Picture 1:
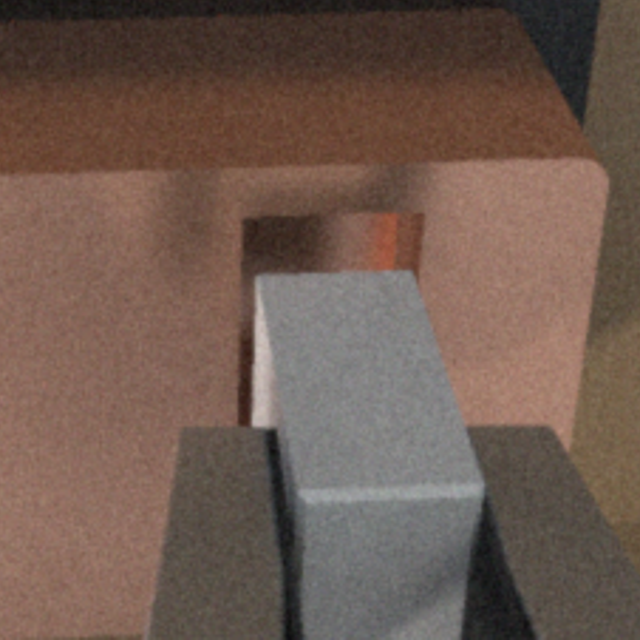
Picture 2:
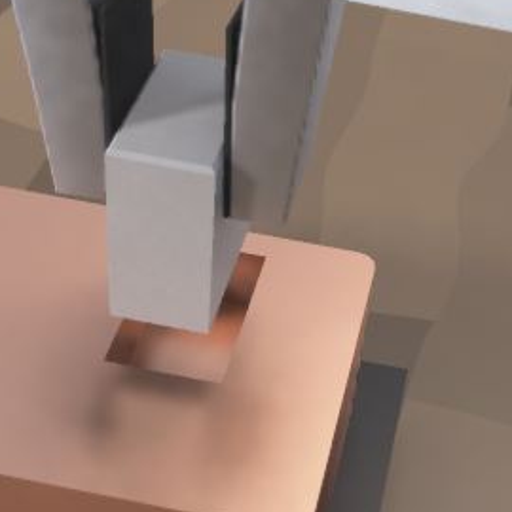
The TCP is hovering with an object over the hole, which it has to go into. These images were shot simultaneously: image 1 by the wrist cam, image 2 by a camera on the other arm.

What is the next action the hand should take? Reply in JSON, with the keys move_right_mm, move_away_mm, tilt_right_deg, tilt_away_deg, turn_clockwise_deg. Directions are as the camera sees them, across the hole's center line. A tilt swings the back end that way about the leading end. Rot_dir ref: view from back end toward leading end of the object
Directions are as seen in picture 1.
{"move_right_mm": 0.9, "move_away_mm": 0.5, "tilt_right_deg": 0, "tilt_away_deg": 0, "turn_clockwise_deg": 0}
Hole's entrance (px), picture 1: (326, 343)
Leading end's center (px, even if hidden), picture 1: (326, 386)
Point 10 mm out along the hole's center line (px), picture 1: (343, 415)
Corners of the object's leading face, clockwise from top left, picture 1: (262, 276), (403, 271), (385, 487), (256, 491)
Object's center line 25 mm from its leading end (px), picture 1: (376, 605)
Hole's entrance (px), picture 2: (189, 306)
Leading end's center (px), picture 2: (184, 269)
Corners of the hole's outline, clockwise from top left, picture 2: (160, 237), (266, 256), (221, 383), (103, 360)
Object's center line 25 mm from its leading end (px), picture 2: (187, 117)
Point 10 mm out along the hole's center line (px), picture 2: (190, 251)
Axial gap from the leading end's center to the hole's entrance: 6 mm
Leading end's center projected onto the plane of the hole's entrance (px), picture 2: (183, 303)
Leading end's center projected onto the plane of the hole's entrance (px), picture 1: (316, 341)
